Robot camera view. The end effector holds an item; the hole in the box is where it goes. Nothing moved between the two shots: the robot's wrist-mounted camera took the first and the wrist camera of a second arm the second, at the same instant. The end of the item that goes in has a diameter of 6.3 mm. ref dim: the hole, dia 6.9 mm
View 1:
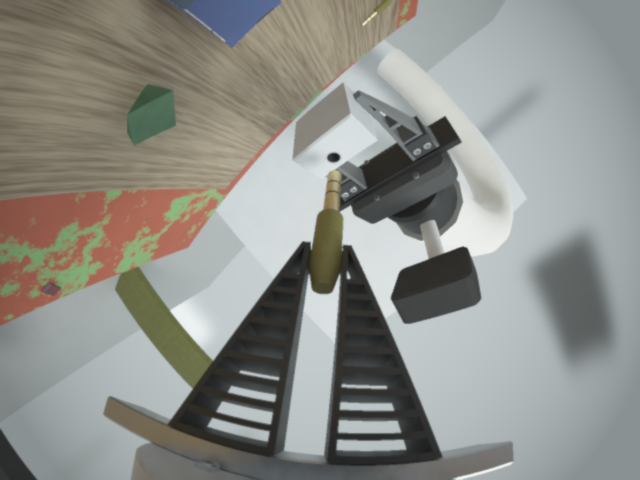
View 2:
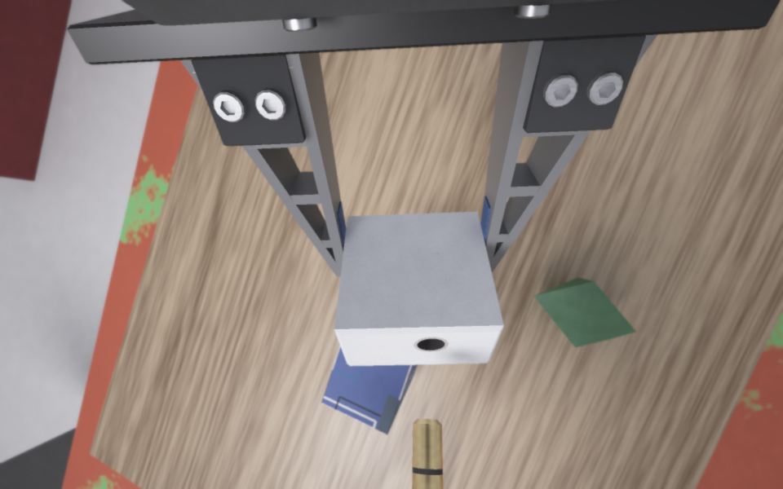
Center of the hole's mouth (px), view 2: (430, 344)
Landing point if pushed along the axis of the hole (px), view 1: (332, 152)
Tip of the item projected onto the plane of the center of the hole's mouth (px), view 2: (423, 349)
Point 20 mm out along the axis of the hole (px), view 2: (438, 435)
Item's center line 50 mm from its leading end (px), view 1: (325, 262)
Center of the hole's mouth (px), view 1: (333, 157)
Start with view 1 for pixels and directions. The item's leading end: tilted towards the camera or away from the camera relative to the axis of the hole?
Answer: Away
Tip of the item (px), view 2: (427, 419)
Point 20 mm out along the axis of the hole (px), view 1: (335, 185)
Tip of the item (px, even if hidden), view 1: (334, 174)
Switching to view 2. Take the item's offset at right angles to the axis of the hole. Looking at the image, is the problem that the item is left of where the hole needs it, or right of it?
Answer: It's left of it.
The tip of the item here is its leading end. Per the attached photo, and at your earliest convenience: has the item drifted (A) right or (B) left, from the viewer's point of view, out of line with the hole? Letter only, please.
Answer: B
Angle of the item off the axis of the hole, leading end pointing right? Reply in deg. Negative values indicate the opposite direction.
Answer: 3.9
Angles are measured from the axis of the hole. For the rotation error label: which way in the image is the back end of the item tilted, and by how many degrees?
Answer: Left, 3.9°
